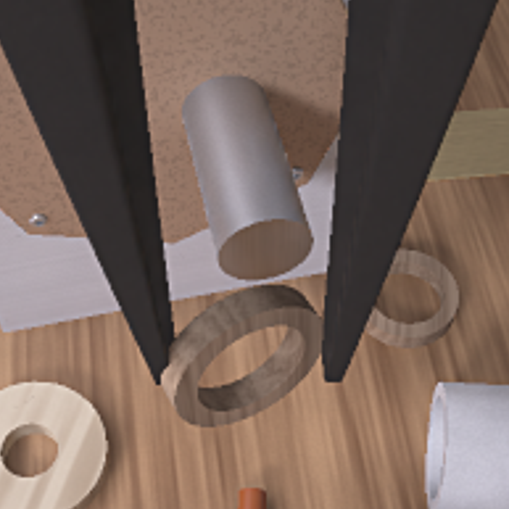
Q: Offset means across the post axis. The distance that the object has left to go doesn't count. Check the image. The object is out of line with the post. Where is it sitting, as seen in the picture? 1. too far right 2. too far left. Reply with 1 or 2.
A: 2
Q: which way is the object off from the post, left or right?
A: left
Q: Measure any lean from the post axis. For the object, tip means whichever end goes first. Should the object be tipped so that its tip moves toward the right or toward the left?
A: Its tip should move toward the right.
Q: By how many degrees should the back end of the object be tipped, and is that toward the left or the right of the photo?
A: 16.8°, toward the left.
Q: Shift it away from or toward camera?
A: Away
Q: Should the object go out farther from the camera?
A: Yes
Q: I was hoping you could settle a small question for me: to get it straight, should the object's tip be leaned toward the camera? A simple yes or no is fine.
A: Yes
